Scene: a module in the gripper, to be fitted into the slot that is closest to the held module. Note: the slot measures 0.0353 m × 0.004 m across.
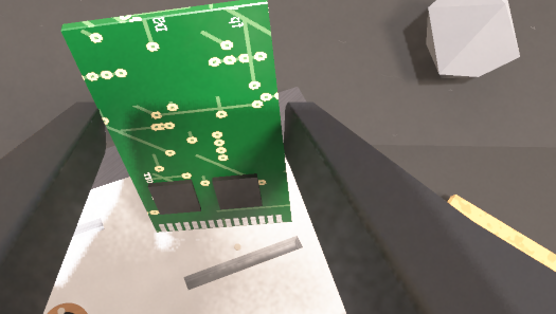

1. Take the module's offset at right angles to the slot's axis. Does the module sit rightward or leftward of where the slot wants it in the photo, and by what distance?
Leftward, 6 mm
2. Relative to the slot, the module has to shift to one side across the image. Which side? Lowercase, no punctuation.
right
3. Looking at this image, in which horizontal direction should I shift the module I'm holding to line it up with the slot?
To the right.
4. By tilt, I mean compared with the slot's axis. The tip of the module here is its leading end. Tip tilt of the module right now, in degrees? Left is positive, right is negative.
-10°
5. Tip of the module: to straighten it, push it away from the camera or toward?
Away
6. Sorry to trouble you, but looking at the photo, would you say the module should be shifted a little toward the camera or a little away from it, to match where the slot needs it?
away
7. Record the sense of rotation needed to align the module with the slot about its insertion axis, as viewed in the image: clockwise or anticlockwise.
anticlockwise
